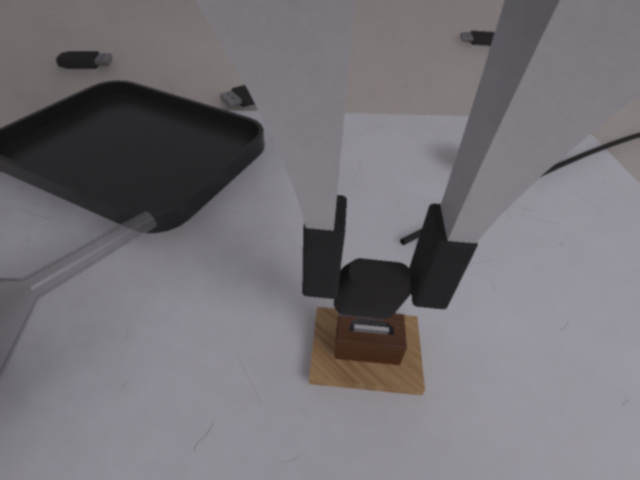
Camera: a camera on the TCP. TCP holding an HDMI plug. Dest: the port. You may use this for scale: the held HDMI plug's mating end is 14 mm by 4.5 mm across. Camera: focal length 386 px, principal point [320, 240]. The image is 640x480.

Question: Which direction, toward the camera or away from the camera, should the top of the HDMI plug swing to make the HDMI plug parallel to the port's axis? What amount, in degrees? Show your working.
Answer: If it were straight, the HDMI plug would be seen about 34° from end-on
It's seen about 16° from end-on
Its top leans 34 - 16 = 18° toward the camera, so its tip points away from the camera
So: away, 18°
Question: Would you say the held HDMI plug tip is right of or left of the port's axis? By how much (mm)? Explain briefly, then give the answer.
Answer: Tip at [360, 311], port at [371, 326]
Gap along the axis ≈ 6.6 mm
Pushed straight in, it lands at [358, 322]
Its miss has a component of 14.4 px left
Scale that way ≈ 3.11 px/mm
Offset = 14.4 / 3.11 = 4.6 mm
So: left, 4.6 mm
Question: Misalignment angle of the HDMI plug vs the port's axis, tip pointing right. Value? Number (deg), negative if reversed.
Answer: -5
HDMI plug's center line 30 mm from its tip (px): [376, 280]
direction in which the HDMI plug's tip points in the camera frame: [-0.03, 0.42, 0.91]
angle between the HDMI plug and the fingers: 19°
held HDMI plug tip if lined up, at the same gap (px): [374, 315]
